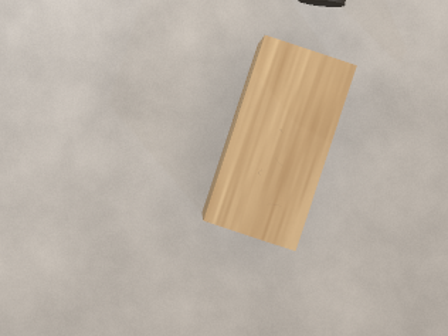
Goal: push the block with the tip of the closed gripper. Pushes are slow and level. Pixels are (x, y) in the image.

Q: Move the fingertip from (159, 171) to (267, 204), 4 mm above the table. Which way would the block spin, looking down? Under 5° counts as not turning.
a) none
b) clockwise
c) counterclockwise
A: c
